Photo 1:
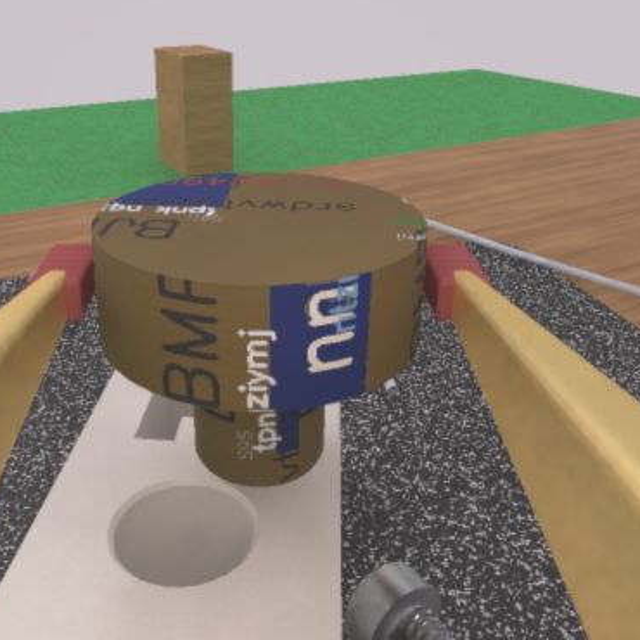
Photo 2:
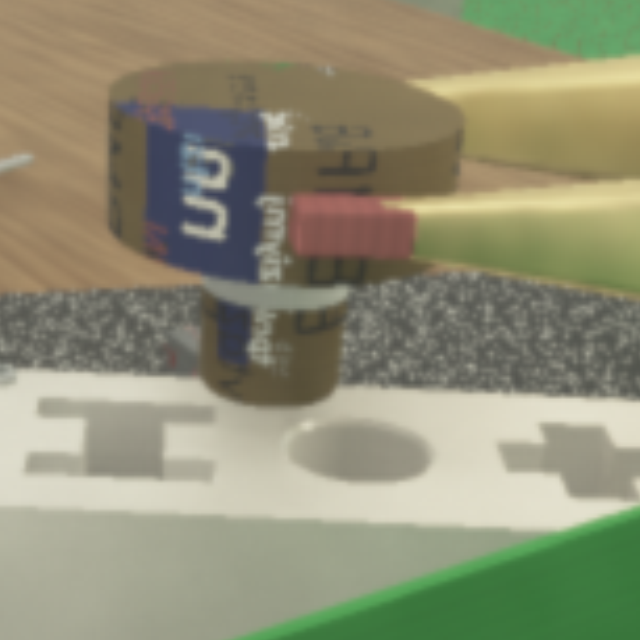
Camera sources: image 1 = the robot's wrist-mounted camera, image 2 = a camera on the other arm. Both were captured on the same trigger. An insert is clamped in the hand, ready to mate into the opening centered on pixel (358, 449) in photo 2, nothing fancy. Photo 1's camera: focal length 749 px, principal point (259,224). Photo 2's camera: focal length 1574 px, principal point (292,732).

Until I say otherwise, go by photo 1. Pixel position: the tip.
(259,446)

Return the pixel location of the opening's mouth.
(184,527)

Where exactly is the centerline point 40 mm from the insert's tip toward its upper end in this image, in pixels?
(259,258)

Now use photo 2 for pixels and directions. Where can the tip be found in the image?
(268,381)

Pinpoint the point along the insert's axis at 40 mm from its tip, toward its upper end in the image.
(284,151)

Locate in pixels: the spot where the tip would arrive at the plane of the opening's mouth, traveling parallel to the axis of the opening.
(266,416)

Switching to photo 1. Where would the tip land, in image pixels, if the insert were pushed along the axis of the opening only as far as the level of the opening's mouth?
(259,474)

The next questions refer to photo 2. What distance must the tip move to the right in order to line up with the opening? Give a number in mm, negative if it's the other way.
17.0

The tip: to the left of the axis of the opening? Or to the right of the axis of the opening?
left

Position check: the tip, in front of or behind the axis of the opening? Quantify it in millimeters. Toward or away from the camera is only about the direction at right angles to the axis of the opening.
behind, 10.6 mm
